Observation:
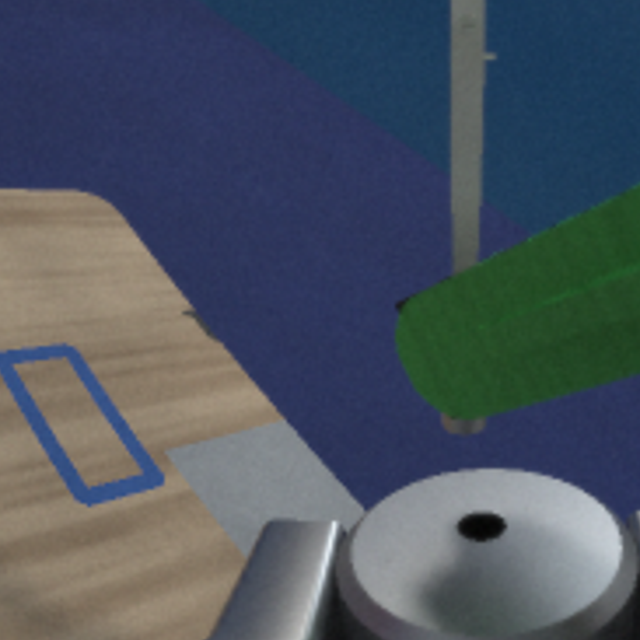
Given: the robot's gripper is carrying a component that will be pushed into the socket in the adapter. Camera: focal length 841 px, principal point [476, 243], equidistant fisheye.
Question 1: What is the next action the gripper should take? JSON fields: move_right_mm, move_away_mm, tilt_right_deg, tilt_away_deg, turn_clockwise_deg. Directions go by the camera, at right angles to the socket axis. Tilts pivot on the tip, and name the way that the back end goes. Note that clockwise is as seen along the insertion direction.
{"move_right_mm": 1.4, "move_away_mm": -6.8, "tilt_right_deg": -3, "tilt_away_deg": -4, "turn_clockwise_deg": 0}
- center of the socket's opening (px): [481, 526]
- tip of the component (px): [464, 425]
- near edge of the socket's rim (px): [482, 541]
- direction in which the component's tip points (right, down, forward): [-0.01, 0.97, 0.25]
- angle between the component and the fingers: 60°
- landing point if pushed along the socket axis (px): [467, 490]
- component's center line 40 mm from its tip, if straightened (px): [449, 46]
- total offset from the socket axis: 7 mm
